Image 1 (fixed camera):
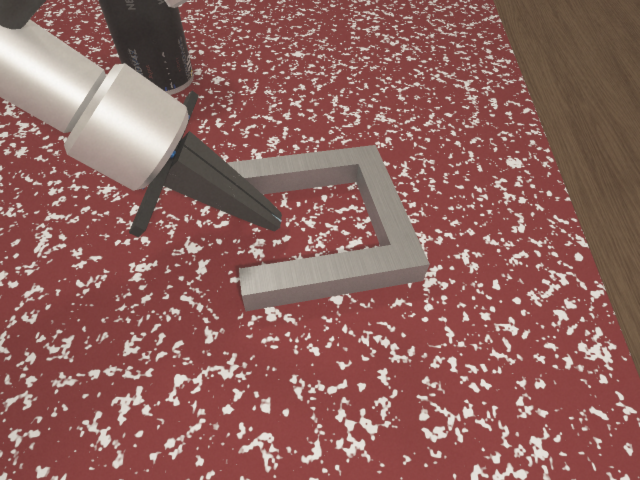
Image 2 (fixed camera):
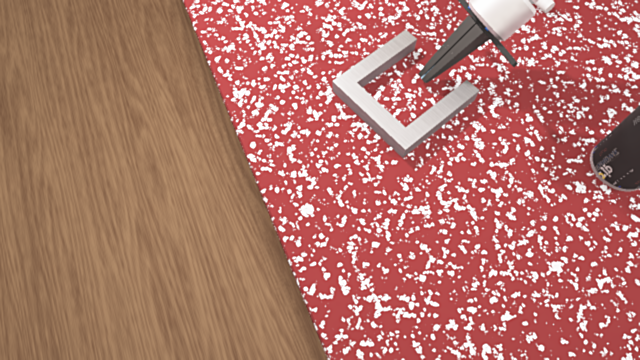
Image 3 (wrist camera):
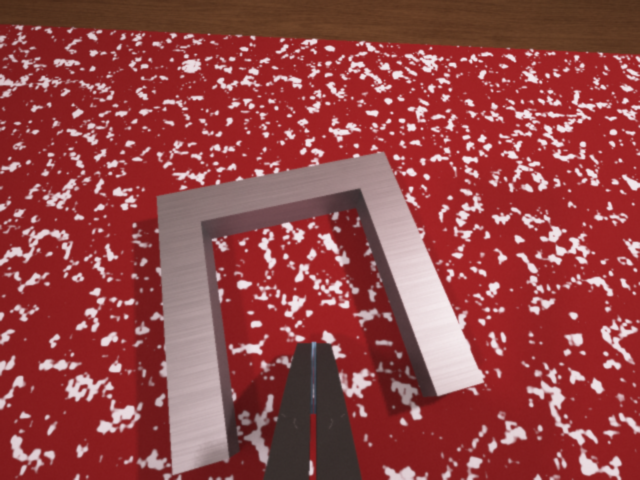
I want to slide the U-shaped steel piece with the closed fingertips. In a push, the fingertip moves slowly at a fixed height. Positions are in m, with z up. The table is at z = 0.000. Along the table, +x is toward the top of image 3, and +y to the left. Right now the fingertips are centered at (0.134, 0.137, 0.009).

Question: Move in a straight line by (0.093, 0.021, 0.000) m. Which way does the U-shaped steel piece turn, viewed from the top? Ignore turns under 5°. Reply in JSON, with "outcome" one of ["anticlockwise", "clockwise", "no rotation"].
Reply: {"outcome": "no rotation"}

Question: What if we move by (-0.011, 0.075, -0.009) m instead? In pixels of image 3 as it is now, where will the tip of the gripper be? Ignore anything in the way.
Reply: (152, 373)

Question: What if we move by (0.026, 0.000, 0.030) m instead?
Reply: (314, 268)

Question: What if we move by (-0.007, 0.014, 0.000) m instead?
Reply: (281, 361)
